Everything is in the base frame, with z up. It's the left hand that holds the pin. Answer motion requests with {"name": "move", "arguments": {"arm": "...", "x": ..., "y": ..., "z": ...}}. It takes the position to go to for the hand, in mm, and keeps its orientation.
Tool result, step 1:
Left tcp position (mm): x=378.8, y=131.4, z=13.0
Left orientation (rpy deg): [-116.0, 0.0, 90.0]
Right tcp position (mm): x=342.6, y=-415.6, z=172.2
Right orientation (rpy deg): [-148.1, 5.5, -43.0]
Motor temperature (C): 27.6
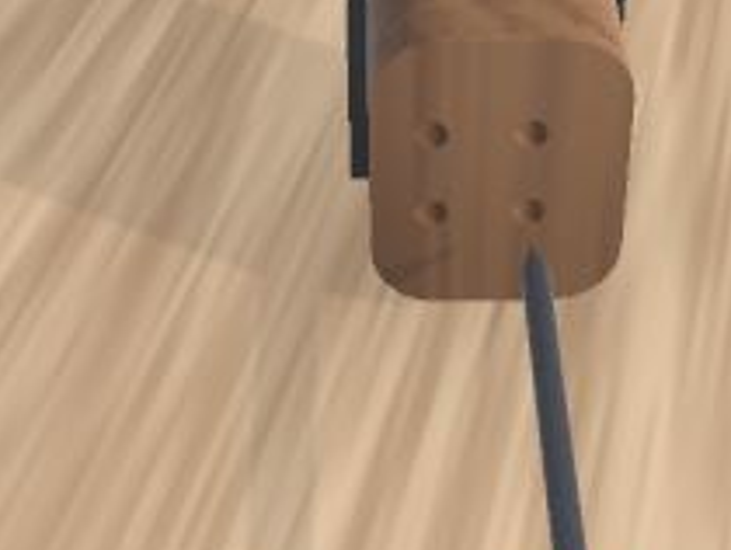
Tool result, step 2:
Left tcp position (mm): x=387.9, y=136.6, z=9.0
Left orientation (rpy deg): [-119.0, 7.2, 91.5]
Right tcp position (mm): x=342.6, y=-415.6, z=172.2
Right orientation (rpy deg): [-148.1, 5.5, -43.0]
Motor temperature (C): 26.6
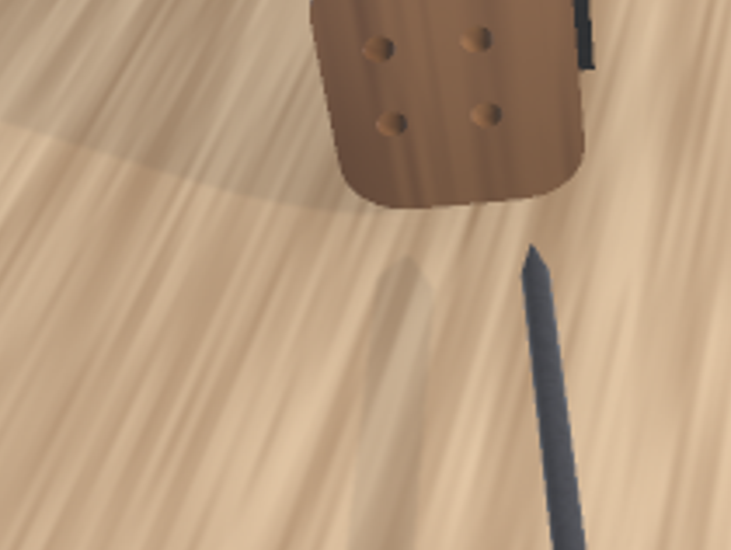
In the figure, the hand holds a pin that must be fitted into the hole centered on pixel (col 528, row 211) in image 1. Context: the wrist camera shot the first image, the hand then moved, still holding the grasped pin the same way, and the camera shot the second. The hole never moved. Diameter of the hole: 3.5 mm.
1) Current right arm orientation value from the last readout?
[-148.1, 5.5, -43.0]
